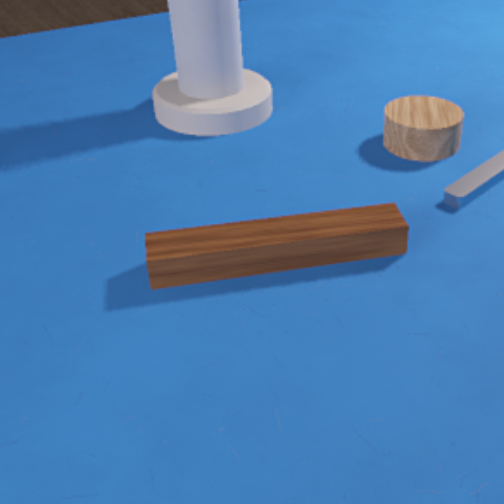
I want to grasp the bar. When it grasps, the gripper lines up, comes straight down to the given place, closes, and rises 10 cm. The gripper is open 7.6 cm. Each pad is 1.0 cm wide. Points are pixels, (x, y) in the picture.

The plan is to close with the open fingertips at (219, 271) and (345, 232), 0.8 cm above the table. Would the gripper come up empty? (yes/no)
yes
